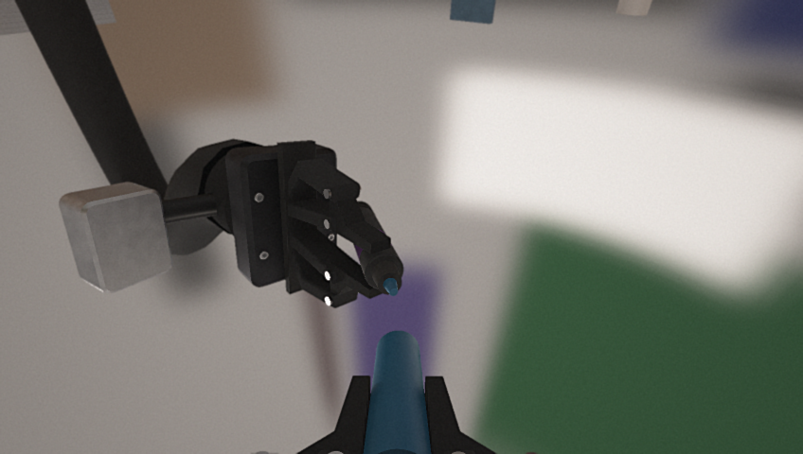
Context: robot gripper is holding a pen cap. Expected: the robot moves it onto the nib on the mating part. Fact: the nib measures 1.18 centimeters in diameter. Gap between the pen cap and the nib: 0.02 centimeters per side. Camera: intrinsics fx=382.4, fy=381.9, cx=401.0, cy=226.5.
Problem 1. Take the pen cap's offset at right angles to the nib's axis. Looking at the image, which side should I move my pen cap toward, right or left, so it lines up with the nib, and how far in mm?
Right, 6.9 mm
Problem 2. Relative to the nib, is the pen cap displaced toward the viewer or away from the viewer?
Away from the viewer
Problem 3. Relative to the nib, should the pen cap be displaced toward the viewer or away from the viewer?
Toward the viewer
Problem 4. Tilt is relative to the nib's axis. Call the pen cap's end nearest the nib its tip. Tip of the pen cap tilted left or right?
Right
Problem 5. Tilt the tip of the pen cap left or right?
Left
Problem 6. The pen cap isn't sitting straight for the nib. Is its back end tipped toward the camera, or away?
Toward
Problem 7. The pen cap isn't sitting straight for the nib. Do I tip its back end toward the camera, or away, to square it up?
Away
